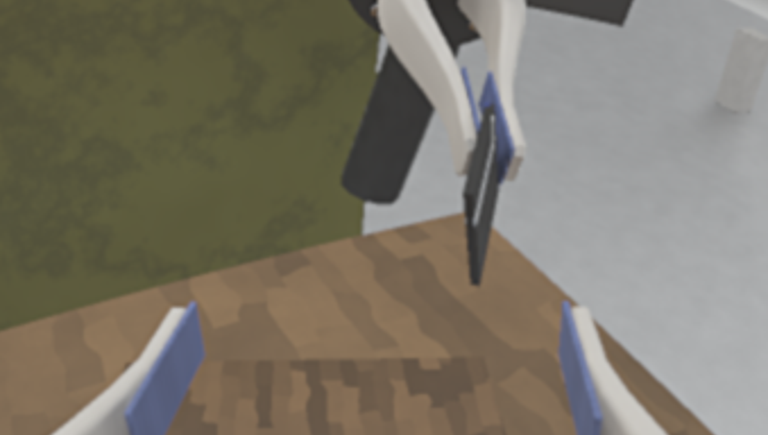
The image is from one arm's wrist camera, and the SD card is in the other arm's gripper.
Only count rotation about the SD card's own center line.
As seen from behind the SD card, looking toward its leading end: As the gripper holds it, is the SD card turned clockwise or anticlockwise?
Clockwise
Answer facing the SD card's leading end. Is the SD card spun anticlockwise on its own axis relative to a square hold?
Yes
